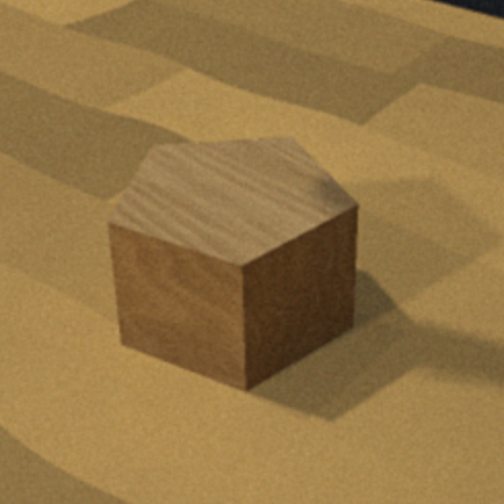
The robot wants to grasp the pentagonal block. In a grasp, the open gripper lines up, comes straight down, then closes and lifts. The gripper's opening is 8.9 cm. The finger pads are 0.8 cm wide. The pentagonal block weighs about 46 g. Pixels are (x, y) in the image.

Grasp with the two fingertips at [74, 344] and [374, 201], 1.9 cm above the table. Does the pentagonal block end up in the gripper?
Yes
